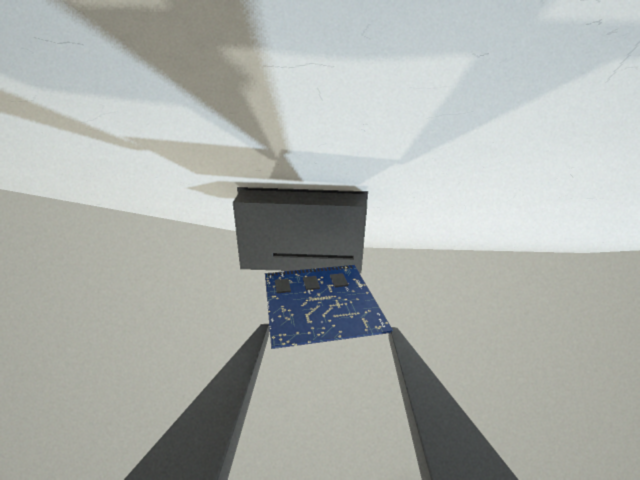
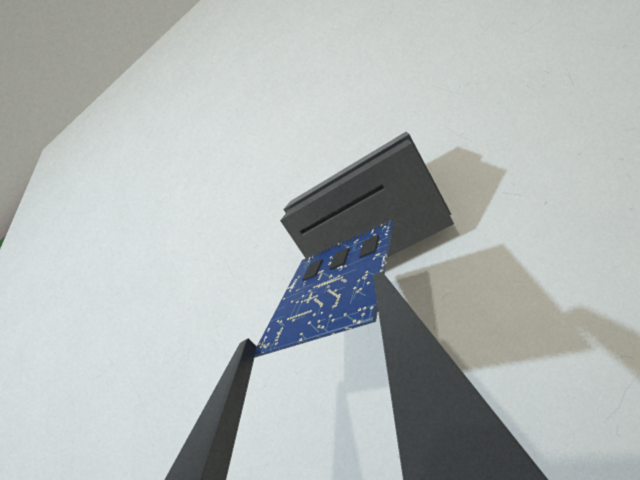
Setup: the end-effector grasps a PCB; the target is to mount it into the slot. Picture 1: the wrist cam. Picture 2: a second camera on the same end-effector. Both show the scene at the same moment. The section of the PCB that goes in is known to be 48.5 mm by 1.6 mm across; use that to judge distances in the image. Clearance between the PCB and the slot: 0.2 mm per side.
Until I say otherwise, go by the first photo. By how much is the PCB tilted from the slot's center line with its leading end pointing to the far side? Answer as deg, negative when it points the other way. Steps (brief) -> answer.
Leading end at (310, 269)
50 mm back along its center line: (330, 328)
If it were straight, that would be at (303, 339)
The difference has a component of 10.9 px to the near side
At about 1.81 px/mm, that's 10.9 / 1.81 = 6.0 mm
Its rear end leans asin(6.0 / 50) = 7° that way, so its leading end points to the far side
Answer: 7
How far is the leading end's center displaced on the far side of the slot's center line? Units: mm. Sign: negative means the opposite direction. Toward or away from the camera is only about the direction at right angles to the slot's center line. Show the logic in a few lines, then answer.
The first photo: leading end at (310, 269), slot at (312, 256)
The second photo: leading end at (344, 242), slot at (340, 210)
Let g be the gap along the axis, d the offset away from the first photo's camera, and s the offset to the right in the first photo
s ≈ -0.4 mm
In the first photo it looks 7.3 mm out along the axis: 0.54 g + 0.84 d = 7.3
In the second photo it looks 12.9 mm out along the axis: 0.29 g - 0.72 d + 0.63 s = 12.9
Solving: g = 25.8 mm, d = -7.9 mm
Answer: -7.9
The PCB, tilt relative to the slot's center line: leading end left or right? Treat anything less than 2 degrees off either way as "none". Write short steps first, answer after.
Leading end at (310, 269)
50 mm back along its center line: (330, 328)
If it were straight, that would be at (303, 339)
The difference has a component of 25.8 px right
At about 2.45 px/mm, that's 25.8 / 2.45 = 10.5 mm
Its rear end leans asin(10.5 / 50) = 12° that way, so its leading end points left
Answer: left
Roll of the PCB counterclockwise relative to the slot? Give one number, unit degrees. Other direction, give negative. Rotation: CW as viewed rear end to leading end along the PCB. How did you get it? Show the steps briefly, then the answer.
Across its leading end, its midline runs from (265, 274) to (353, 265)
Matched to the slot, that would run from (265, 273) to (353, 266)
So it's rolled about 1° counterclockwise
Answer: 1
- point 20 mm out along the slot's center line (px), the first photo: (310, 275)
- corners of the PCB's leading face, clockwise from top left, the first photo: (265, 272), (353, 264), (353, 267), (265, 275)
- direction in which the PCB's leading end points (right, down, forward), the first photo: [-0.21, -0.40, 0.89]
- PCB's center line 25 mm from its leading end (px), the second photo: (331, 277)
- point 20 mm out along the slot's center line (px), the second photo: (337, 223)
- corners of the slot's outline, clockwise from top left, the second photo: (300, 231), (382, 185), (384, 188), (302, 234)
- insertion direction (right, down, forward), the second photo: [0.11, -0.36, 0.93]
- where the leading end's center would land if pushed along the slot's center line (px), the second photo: (348, 223)
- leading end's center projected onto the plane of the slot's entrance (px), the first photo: (313, 245)
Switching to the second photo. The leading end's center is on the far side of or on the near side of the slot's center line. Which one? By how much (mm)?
5.9 mm to the far side
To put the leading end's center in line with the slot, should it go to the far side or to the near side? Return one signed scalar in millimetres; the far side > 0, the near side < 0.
-5.9
